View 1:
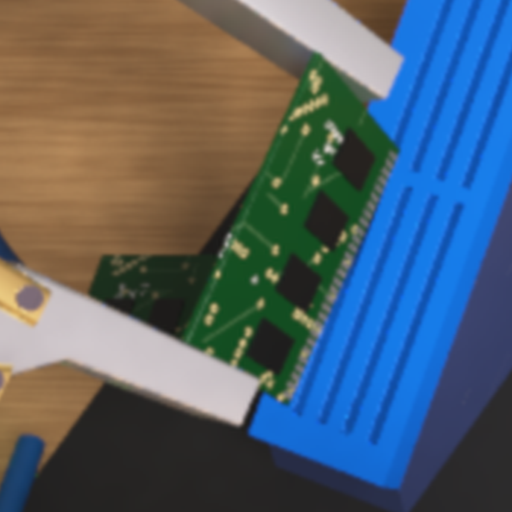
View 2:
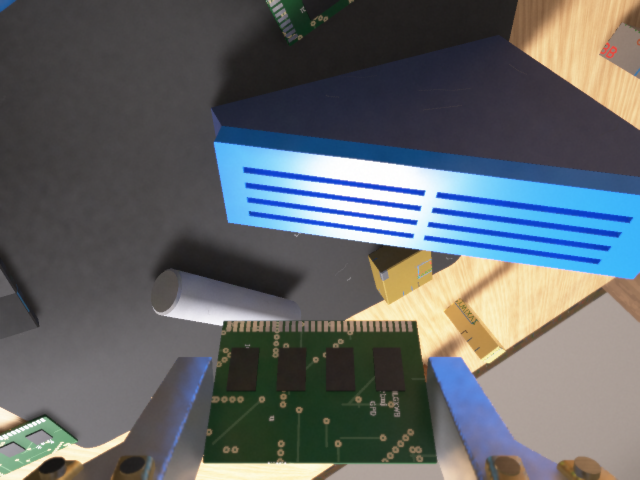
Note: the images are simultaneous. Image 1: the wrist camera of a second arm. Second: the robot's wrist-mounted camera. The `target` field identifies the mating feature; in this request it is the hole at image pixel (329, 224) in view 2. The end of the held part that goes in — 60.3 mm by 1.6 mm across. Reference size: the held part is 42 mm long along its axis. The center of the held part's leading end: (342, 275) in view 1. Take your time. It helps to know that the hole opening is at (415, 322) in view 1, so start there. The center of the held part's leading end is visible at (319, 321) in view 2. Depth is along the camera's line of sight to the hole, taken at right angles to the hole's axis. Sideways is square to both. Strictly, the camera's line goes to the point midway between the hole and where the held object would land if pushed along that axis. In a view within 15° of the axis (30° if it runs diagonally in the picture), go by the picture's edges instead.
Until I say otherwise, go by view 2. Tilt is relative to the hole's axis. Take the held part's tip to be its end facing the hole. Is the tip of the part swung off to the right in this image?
No.

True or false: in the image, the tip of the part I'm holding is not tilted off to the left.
False

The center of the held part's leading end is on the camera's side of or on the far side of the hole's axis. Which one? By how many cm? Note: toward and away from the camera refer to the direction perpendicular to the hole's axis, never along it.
0.0 cm

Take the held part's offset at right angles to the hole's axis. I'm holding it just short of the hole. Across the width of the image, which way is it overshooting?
To the right.

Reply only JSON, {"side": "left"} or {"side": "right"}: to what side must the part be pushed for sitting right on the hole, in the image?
{"side": "left"}
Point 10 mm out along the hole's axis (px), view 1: (397, 314)
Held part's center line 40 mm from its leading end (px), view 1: (256, 197)
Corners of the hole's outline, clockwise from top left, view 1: (454, 202), (463, 205), (376, 443), (367, 440)
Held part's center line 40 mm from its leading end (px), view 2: (319, 455)
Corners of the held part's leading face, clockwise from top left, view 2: (226, 320), (413, 320), (412, 322), (227, 322)
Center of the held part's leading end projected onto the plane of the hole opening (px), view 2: (337, 226)
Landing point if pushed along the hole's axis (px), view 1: (421, 311)

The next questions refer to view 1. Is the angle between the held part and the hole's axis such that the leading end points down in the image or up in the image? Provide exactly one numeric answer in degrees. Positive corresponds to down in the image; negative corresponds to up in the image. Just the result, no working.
9

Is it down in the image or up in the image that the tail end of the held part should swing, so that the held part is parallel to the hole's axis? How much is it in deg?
Down, 9°
